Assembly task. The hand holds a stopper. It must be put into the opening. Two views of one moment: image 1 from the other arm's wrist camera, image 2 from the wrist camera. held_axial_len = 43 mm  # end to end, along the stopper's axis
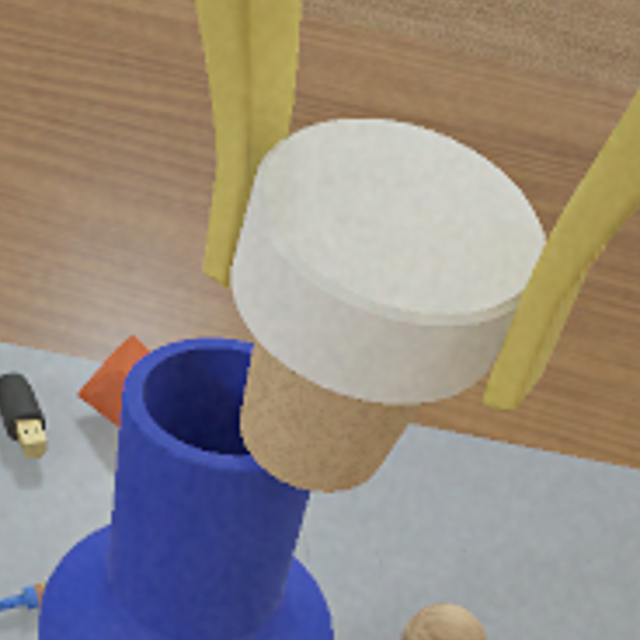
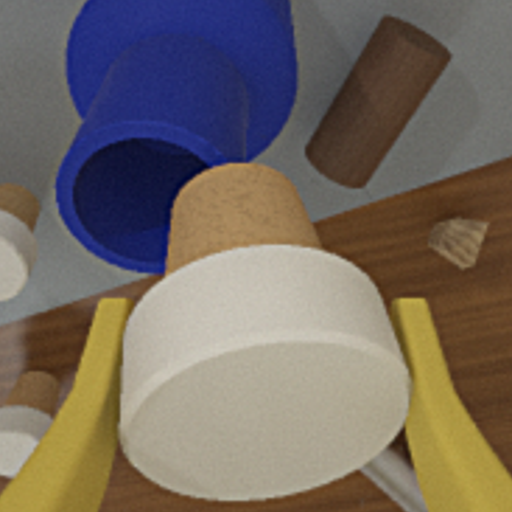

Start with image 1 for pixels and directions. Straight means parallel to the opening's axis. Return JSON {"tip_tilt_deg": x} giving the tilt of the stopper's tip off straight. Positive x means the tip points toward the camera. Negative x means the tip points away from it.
{"tip_tilt_deg": -8}

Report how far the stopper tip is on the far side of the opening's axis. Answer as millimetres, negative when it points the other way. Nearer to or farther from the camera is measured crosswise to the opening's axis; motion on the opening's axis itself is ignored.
-7.1

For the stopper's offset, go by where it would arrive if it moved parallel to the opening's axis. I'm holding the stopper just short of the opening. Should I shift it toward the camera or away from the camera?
I should shift it away from the camera.

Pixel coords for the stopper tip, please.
(313, 432)

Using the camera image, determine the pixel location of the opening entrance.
(226, 398)

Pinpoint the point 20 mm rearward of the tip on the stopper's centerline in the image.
(350, 342)

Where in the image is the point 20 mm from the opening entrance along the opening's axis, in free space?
(245, 295)

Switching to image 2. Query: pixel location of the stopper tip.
(237, 214)

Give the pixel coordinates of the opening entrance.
(149, 204)

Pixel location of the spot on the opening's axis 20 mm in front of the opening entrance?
(130, 276)

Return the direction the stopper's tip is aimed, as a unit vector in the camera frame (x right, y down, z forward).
[-0.14, -0.60, 0.79]

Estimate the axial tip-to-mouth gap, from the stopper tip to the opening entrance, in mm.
2.2 mm

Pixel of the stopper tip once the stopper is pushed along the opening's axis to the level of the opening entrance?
(237, 207)

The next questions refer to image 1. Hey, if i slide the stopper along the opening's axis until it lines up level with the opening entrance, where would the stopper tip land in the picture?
(310, 443)

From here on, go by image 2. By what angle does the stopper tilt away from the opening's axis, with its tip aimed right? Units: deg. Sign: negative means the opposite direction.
-9
